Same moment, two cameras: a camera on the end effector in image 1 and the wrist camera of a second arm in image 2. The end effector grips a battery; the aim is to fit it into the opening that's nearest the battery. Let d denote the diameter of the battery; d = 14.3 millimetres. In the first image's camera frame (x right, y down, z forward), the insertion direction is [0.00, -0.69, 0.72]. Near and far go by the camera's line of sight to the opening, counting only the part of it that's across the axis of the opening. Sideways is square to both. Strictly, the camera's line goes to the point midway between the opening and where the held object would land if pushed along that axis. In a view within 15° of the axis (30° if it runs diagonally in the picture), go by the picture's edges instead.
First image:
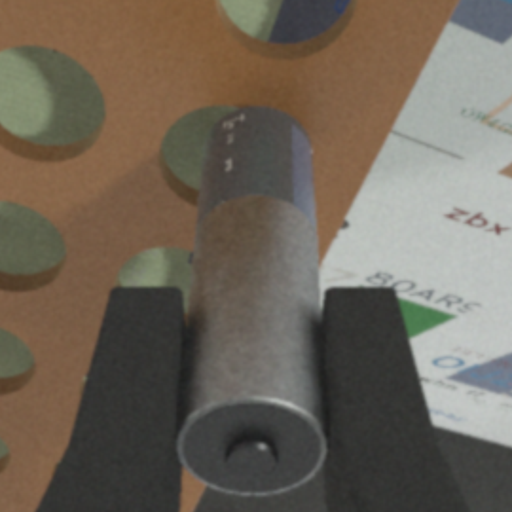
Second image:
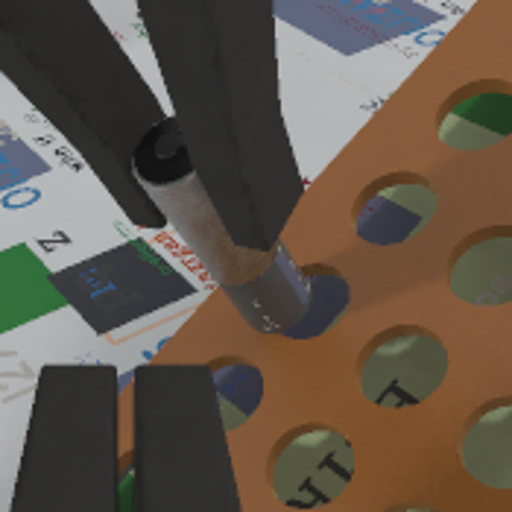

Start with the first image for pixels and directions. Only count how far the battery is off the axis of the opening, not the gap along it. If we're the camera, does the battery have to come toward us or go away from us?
away from us

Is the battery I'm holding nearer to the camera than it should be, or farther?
It's nearer than it should be.

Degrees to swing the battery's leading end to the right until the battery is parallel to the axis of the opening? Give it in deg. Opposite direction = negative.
-1
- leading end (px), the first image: (257, 153)
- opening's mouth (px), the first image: (221, 161)
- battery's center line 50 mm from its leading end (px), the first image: (251, 451)
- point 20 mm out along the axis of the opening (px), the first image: (217, 254)
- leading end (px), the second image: (277, 302)
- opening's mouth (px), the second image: (307, 301)
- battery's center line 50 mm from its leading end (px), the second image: (171, 148)
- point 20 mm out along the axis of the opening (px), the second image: (272, 247)
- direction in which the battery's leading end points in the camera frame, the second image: [0.45, 0.39, 0.80]
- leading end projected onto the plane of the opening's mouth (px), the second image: (280, 307)
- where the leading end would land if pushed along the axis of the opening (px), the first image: (257, 143)

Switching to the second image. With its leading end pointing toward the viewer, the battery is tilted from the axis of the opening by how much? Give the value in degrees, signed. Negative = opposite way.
-1

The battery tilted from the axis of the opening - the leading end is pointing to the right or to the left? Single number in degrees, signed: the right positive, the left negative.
-1
